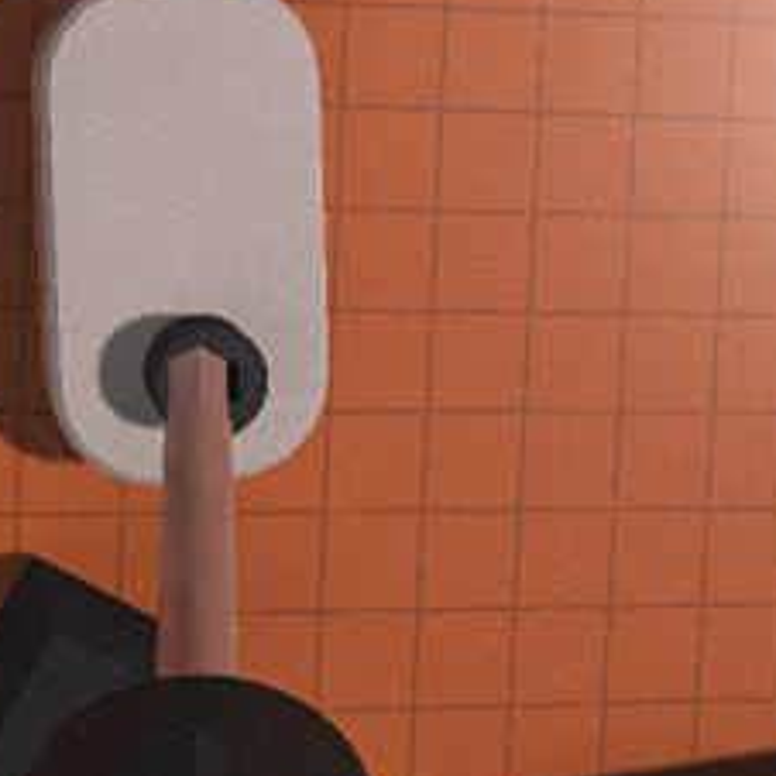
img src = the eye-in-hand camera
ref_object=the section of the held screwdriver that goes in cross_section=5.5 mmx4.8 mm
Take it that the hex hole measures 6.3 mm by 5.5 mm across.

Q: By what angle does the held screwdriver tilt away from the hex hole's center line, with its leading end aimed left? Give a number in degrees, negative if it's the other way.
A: -8

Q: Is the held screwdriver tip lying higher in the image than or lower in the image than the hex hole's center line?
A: Higher

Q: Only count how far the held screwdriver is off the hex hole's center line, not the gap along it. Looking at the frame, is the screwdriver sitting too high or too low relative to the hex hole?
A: Too high

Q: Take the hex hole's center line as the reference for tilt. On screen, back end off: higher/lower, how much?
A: Lower, 18°

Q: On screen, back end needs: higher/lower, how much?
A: Higher, 18°
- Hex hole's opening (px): [211, 383]
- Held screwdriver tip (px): [198, 372]
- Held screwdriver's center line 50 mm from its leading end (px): [196, 737]
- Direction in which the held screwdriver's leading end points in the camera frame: [-0.06, -0.38, 0.92]

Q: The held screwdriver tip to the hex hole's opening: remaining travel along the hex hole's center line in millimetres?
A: Can't tell exactly when looking along the axis: about 21 to 44 mm. A side view would settle it.
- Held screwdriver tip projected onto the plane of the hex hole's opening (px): [161, 329]
